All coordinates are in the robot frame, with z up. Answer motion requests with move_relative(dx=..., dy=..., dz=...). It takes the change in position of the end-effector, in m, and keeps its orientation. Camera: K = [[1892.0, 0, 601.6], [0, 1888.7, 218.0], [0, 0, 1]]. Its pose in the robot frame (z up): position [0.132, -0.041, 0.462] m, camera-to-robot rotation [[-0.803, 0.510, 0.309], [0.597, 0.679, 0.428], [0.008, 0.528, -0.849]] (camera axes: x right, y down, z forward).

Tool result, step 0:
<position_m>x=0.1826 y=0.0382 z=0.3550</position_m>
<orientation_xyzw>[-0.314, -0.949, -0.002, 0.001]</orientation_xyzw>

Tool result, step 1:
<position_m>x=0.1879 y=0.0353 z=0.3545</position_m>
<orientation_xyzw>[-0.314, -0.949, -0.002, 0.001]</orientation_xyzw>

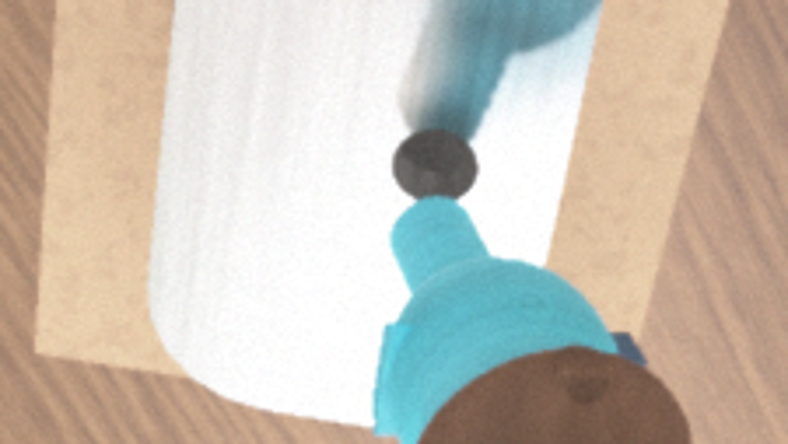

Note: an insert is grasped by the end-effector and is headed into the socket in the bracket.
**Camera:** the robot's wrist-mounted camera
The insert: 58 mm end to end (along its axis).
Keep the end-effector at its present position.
move_relative(dx=0.0000, dy=0.0000, dz=0.0000)

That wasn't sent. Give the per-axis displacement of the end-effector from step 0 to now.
x=0.0053 y=-0.0029 z=-0.0005

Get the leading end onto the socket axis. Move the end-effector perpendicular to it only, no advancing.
move_relative(dx=-0.0010, dy=-0.0015, dz=0.0000)
